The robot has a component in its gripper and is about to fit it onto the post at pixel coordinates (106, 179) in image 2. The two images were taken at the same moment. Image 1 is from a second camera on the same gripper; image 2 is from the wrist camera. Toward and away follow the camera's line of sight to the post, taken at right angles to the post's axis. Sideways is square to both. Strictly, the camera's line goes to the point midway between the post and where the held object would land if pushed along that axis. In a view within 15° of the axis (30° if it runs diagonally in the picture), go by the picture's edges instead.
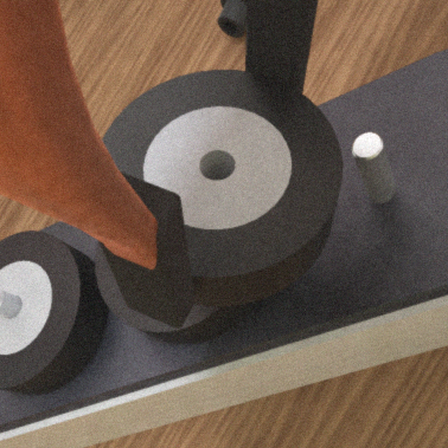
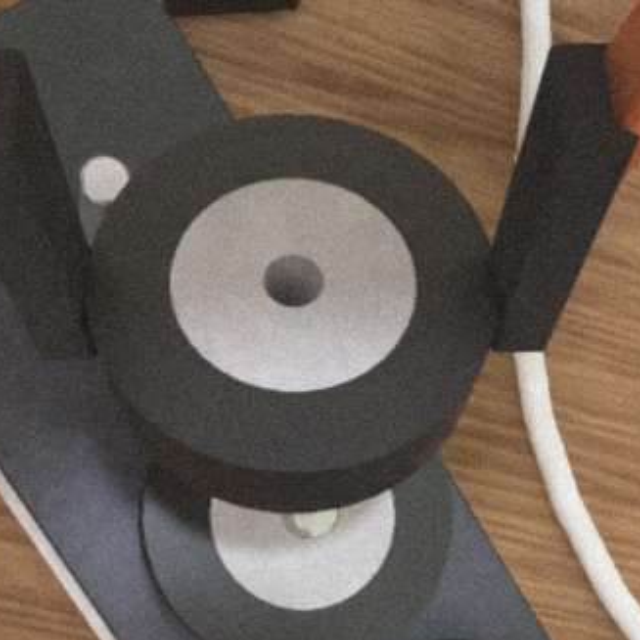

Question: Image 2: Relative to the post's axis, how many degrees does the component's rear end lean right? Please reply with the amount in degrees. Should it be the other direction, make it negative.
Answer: -17

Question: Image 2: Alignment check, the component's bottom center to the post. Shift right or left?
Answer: left

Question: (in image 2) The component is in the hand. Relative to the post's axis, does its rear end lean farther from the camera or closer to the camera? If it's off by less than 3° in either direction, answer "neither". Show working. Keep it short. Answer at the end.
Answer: Bottom at x=292, y=343
10 mm back along its center line: x=293, y=297
If it were straight, that would be at x=312, y=323
The difference has a component of 17.1 px farther from the camera
At about 8.61 px/mm, that's 17.1 / 8.61 = 2.0 mm
Its rear end leans asin(2.0 / 10) = 12° that way, so its bottom points closer to the camera
Answer: farther

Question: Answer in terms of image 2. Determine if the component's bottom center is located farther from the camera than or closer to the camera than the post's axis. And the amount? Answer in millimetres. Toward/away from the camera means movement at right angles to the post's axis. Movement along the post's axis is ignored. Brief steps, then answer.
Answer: Image 2: bottom at x=292, y=343, post at x=106, y=179
Image 1: bottom at x=222, y=206, post at x=366, y=145
Let g be the gap along the axis, d the offset away from image 2's camera, and s the offset to the right in image 2
s ≈ 28.5 mm
In image 2 it looks -15.2 mm out along the axis: 0.38 g + 0.88 d - 0.27 s = -15.2
In image 1 it looks -0.4 mm out along the axis: 0.56 g - 0.67 d - 0.48 s = -0.4
Solving: g = 8.9 mm, d = -12.4 mm
Answer: closer, 12.4 mm
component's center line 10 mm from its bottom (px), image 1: x=218, y=176
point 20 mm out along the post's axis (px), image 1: x=346, y=81
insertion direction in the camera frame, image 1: [0.39, 0.25, 0.89]
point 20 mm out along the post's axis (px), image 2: x=111, y=102
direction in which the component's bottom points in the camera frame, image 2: [-0.03, 0.30, 0.95]
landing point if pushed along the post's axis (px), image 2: x=276, y=359
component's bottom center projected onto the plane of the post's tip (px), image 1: x=239, y=225
